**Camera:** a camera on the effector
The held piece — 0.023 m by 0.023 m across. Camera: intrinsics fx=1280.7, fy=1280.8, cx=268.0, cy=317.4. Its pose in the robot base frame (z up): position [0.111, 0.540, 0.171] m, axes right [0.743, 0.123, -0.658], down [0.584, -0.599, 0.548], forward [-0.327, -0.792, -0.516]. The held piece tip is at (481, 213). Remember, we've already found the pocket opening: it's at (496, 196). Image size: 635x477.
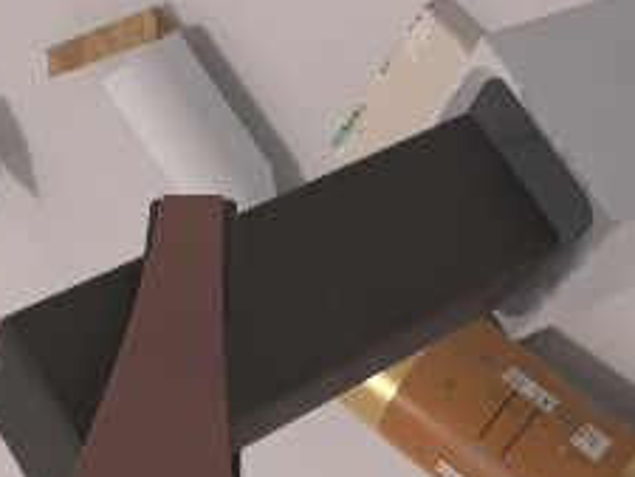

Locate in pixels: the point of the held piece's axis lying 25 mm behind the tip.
(347, 280)

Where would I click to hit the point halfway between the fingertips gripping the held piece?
(199, 333)

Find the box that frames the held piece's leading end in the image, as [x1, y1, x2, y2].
[410, 112, 563, 306]

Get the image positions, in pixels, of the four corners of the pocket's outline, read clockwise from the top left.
(483, 70), (590, 218), (508, 313), (416, 177)

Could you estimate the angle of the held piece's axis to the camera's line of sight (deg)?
51

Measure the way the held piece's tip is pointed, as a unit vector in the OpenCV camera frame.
[0.79, -0.39, 0.47]

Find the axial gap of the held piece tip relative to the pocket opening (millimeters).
1.2

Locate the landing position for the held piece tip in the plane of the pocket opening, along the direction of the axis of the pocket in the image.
(488, 211)

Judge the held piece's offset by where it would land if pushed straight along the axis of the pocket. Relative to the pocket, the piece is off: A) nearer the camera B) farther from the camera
B

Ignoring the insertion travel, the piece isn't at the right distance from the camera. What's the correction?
Bring it closer to the camera.

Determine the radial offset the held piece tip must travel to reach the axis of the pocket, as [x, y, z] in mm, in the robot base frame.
[0.3, 3.2, -0.1]

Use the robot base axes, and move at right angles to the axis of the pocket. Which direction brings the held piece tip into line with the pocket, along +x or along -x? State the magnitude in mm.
0.3 mm +x

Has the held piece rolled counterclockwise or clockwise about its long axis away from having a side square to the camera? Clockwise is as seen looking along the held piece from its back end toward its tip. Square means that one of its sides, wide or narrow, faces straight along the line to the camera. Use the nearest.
counterclockwise

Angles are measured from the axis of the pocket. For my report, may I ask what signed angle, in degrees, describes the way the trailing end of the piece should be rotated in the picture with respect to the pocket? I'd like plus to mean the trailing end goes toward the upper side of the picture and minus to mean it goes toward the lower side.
+4°

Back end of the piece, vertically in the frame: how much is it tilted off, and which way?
4°, down

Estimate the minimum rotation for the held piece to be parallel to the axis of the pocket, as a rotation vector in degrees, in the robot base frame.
[-1, -4, 0]

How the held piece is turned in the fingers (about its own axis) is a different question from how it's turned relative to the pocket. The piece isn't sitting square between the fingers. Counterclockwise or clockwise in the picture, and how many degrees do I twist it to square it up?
Counterclockwise, 30°

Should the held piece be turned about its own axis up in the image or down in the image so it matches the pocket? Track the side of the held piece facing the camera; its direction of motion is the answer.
up

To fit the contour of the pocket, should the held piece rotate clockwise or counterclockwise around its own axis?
counterclockwise

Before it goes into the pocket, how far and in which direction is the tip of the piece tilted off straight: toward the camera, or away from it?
2° away from the camera

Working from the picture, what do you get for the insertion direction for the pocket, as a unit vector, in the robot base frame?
[0.28, -0.05, -0.96]

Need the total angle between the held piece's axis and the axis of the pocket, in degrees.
5
